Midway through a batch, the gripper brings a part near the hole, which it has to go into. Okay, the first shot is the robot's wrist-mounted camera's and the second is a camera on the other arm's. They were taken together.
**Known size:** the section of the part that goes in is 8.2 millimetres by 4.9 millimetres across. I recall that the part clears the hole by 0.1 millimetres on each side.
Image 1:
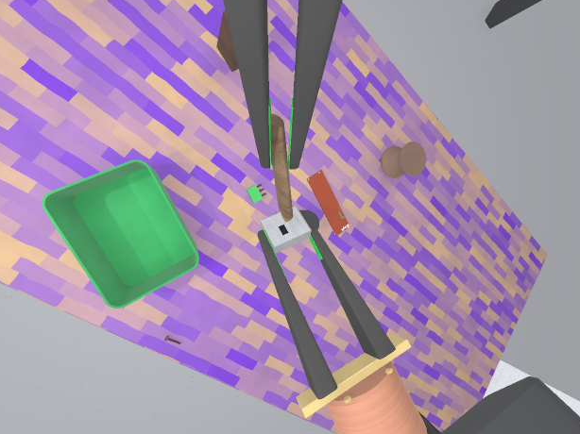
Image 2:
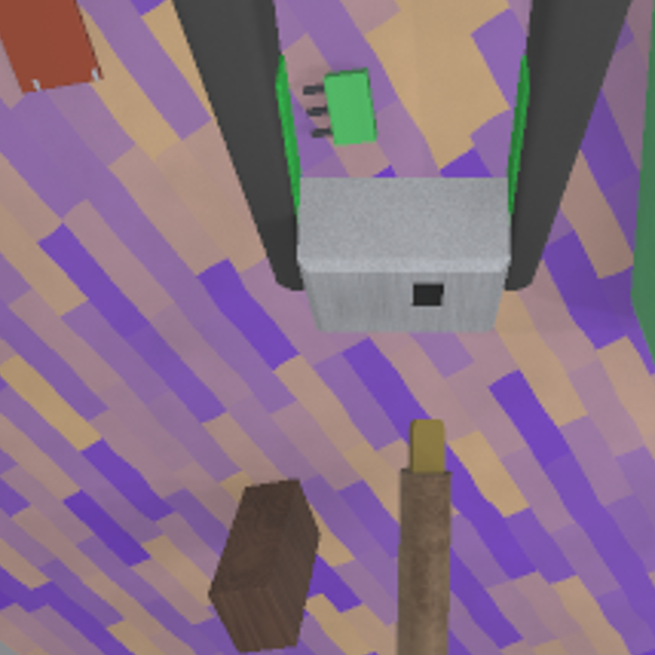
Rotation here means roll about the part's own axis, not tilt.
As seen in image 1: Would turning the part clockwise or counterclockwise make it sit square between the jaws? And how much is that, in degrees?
22 deg clockwise
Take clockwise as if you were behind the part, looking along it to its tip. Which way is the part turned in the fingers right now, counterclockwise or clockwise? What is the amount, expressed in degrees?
22 deg counterclockwise
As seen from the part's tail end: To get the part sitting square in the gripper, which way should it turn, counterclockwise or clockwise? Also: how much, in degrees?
22 deg clockwise
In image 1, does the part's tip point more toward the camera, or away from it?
away
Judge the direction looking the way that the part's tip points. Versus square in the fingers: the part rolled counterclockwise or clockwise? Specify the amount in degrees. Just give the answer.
22 deg counterclockwise
